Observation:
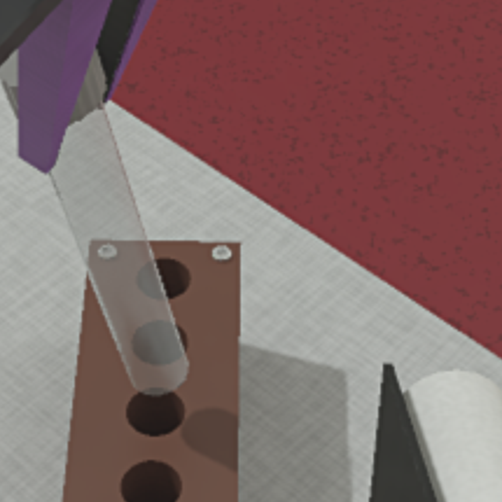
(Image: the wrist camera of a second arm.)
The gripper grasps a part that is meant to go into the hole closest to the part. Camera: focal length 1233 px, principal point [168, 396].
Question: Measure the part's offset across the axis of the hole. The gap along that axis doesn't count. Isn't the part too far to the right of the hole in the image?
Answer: Yes

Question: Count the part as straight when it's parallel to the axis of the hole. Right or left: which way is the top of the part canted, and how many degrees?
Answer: Left, 10 degrees

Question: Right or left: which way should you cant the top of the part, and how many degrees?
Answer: Right, 10 degrees
